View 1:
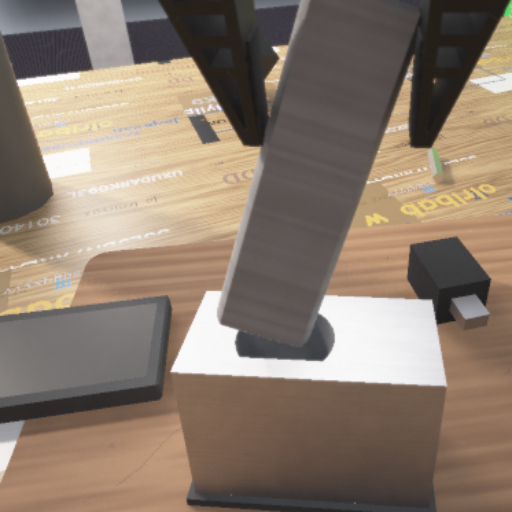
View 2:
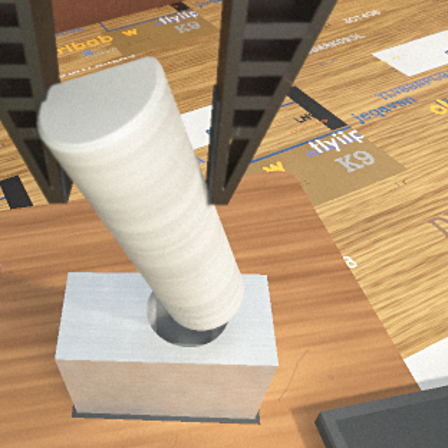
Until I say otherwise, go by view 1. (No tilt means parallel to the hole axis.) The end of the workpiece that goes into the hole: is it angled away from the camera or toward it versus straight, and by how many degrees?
Toward the camera, 2°
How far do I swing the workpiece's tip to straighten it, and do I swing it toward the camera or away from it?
2°, away from the camera
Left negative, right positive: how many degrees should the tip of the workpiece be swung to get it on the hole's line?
18°
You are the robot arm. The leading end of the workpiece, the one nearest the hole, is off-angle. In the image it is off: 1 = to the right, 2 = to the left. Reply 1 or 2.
2
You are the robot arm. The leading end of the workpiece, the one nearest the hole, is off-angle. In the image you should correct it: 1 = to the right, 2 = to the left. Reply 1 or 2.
1
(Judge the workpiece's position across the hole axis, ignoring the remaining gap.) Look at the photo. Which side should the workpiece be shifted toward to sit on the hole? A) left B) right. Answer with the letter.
B
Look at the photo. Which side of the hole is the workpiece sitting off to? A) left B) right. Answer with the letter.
A
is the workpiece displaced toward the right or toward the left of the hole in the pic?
toward the left
